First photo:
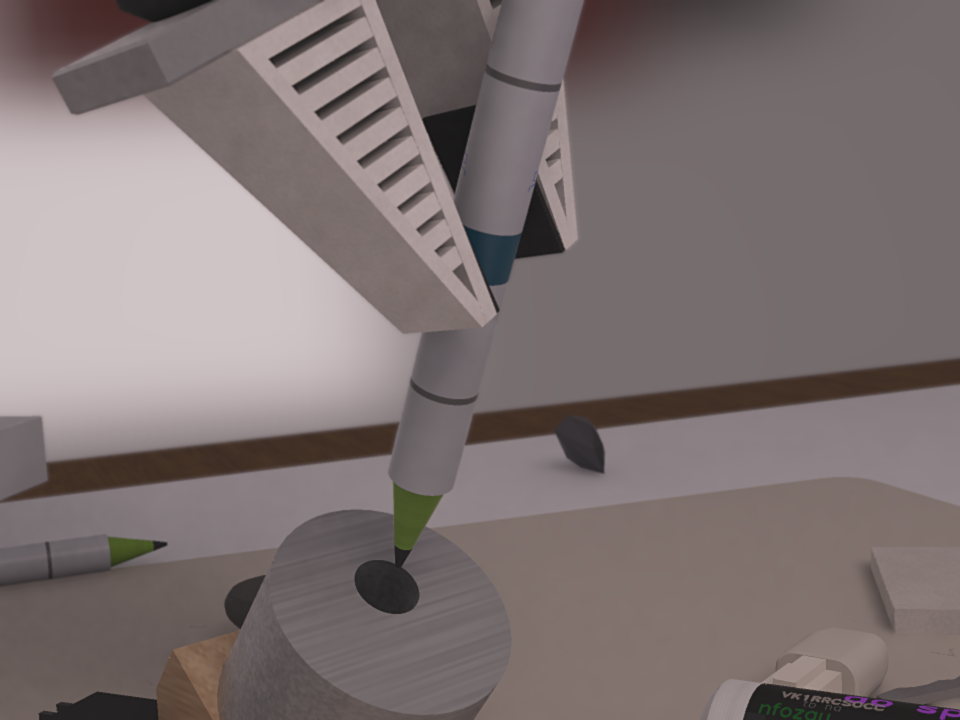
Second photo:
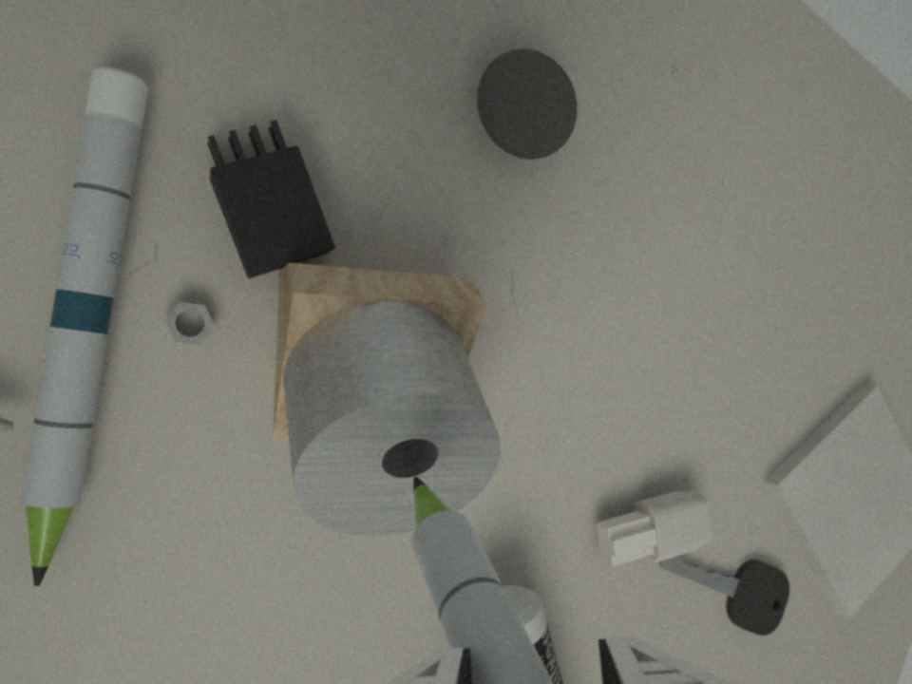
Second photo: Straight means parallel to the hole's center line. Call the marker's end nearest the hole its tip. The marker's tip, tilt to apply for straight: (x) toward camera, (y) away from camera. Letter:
x

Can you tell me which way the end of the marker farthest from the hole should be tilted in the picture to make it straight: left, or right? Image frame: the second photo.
Left
